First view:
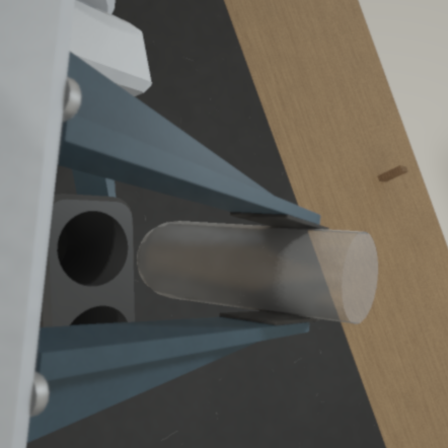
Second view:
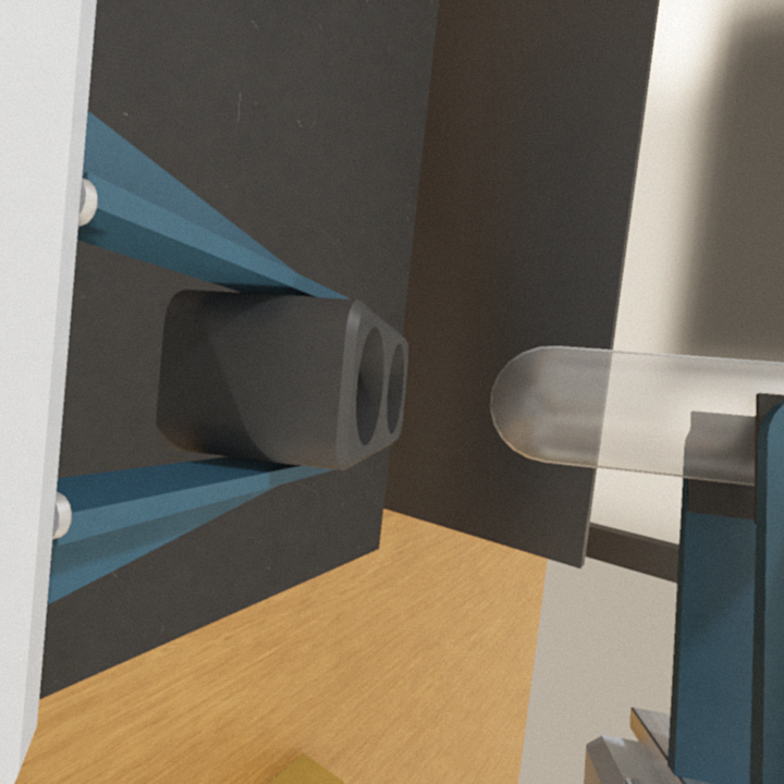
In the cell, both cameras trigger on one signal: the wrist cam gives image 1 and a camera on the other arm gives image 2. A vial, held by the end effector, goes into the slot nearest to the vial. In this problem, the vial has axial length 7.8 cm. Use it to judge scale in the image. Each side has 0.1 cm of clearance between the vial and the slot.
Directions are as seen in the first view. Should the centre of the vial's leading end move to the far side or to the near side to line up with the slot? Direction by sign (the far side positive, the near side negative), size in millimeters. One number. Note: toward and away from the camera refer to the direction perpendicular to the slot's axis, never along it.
0.2

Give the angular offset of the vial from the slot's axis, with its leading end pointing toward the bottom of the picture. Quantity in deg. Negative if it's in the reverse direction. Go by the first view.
0.2

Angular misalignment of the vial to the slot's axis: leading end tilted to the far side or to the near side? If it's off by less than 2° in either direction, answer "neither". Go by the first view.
neither

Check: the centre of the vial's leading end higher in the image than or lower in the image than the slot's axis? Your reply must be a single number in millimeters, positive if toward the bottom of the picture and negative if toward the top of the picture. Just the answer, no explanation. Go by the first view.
0.9

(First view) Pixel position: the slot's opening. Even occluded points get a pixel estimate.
(95, 248)

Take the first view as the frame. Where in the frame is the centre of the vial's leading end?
(151, 257)

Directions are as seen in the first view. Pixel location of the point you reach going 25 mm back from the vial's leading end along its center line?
(209, 262)

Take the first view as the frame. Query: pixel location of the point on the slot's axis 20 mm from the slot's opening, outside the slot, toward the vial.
(135, 252)

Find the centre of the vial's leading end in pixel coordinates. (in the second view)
(491, 398)

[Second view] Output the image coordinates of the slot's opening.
(371, 386)

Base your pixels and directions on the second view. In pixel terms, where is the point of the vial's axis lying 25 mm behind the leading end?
(608, 409)

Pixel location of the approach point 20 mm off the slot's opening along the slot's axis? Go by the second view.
(457, 394)

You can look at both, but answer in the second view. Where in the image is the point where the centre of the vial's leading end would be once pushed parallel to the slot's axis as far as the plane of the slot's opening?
(372, 387)

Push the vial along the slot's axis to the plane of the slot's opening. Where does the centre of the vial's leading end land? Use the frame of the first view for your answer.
(94, 251)

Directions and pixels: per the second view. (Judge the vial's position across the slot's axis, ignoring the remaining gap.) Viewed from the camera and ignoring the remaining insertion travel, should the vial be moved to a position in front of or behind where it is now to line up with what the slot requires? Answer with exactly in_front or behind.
in_front

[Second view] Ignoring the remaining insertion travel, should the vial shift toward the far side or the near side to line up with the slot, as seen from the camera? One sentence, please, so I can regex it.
It should shift toward the near side.
